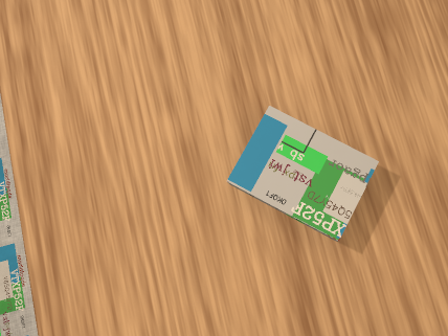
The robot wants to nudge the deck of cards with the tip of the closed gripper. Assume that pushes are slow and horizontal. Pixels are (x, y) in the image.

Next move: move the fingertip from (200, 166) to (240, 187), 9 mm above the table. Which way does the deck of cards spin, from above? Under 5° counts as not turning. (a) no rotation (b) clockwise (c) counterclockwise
c
